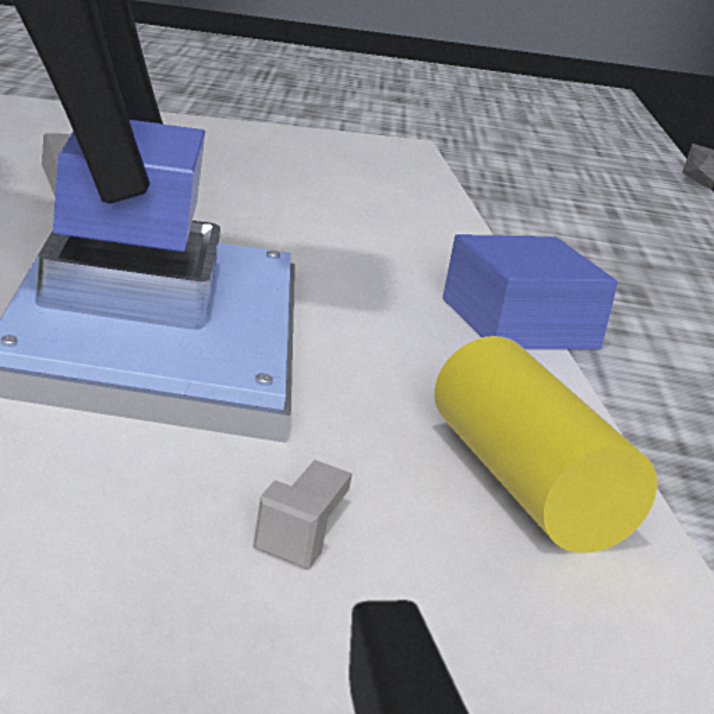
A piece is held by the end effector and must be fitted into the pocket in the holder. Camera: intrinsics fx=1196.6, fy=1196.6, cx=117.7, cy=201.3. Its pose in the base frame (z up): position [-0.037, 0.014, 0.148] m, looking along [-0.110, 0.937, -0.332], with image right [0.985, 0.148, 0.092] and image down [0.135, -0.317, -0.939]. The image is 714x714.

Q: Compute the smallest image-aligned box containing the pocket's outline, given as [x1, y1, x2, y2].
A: [56, 210, 204, 274]
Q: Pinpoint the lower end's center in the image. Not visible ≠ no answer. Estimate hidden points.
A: [127, 218]
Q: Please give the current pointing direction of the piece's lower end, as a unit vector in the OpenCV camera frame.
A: [-0.08, 0.92, 0.38]
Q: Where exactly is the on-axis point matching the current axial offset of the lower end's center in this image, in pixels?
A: [136, 213]
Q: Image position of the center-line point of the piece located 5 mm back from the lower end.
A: [129, 201]
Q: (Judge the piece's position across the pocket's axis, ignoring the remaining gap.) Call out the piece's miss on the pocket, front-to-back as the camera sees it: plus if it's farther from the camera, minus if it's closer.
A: -4.7 mm
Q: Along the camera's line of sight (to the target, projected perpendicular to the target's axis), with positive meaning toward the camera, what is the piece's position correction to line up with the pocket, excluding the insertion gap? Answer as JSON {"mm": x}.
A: {"mm": -4.7}
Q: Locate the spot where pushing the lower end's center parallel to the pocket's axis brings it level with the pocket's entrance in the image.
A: [125, 245]
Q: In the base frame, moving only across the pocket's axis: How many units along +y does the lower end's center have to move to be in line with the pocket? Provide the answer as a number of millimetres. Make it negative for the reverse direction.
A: 4.9
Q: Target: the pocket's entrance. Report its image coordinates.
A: [133, 240]
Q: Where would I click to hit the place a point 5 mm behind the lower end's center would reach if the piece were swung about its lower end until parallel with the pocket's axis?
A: [129, 201]
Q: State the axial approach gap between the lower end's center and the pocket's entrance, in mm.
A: 7.9
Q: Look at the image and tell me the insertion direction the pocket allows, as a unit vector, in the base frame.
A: [0.00, 0.00, -1.00]
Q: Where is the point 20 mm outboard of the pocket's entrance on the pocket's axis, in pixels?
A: [140, 172]
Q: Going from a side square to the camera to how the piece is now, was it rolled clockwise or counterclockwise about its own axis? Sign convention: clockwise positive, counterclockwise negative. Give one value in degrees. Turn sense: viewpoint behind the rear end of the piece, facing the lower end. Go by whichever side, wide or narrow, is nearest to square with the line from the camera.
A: 6
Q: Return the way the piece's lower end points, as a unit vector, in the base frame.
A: [0.00, 0.05, -1.00]
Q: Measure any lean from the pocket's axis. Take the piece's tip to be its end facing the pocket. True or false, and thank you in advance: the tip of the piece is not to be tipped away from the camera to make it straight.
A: True
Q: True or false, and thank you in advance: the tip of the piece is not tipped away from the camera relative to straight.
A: False
